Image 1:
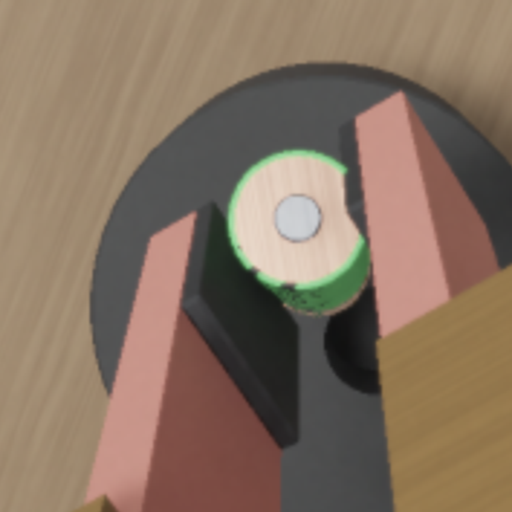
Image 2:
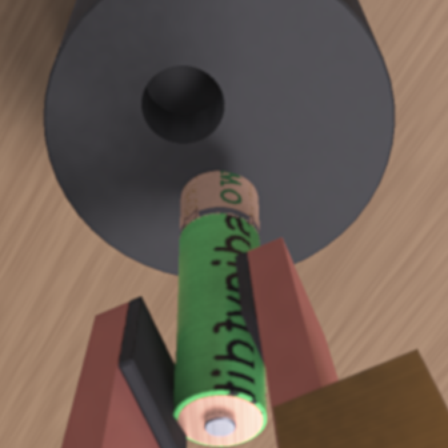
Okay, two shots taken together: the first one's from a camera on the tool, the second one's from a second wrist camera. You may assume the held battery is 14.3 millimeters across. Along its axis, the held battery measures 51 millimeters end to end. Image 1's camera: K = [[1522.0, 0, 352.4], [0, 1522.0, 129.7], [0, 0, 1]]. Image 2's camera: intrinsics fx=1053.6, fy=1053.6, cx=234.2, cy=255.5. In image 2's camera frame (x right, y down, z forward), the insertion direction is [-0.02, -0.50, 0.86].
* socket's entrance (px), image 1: (379, 341)
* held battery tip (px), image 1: (317, 263)
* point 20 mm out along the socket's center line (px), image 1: (383, 377)
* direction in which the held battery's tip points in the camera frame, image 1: [0.02, 0.18, 0.98]
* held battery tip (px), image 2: (219, 199)
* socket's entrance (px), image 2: (183, 105)
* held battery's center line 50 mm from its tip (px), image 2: (220, 421)
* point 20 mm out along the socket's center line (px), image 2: (181, 149)
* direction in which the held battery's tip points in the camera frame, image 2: [-0.01, -0.72, 0.70]
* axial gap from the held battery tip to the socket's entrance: 11 mm
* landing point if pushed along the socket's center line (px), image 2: (218, 174)
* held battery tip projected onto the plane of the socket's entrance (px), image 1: (318, 249)
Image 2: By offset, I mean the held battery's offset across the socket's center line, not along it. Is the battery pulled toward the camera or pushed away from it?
pushed
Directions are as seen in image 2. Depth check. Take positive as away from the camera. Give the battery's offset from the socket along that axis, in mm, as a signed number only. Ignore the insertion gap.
+14
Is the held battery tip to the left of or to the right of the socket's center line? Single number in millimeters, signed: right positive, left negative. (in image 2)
7
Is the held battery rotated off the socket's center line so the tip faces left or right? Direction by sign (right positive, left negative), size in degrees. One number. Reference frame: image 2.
0.3
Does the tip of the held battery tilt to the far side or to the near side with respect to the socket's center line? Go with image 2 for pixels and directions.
near side
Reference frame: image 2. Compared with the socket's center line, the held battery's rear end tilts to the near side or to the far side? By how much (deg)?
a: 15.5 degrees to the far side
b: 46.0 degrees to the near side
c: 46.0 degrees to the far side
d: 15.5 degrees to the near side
a
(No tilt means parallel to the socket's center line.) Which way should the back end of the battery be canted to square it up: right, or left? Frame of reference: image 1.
It should be canted right.
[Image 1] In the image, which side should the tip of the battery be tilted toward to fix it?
Left
